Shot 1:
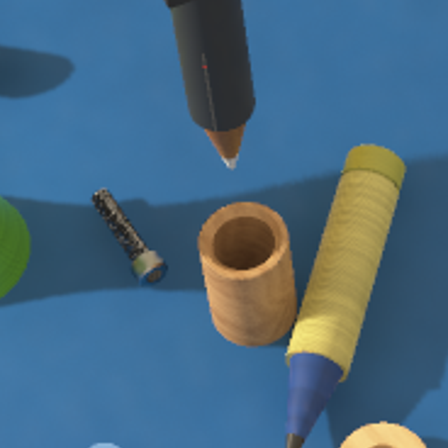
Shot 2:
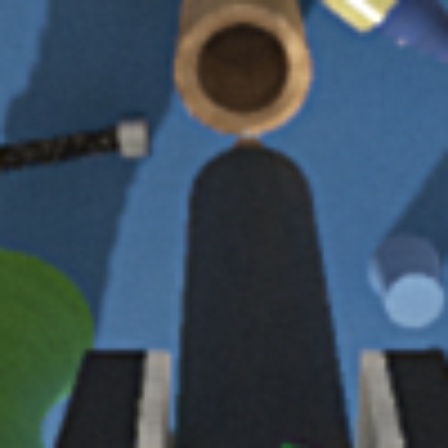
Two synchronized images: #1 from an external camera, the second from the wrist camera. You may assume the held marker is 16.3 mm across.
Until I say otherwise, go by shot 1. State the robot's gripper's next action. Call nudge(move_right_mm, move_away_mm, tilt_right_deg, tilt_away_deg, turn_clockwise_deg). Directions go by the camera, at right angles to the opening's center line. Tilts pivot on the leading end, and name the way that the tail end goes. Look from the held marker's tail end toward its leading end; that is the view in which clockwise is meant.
nudge(-0.1, 0.0, 0, 0, 0)
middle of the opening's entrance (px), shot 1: (243, 239)
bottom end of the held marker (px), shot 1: (231, 166)
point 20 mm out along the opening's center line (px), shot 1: (236, 197)
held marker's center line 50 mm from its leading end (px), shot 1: (212, 45)
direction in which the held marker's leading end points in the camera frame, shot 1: [0.07, 0.64, 0.77]
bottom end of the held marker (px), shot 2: (247, 136)
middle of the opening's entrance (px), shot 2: (243, 71)
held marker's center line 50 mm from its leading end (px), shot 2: (254, 279)
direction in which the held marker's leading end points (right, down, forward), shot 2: [0.00, -0.36, 0.93]
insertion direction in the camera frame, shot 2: [0.00, -0.36, 0.93]
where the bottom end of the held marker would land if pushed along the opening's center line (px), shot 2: (243, 71)
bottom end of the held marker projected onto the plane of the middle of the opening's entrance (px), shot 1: (243, 239)
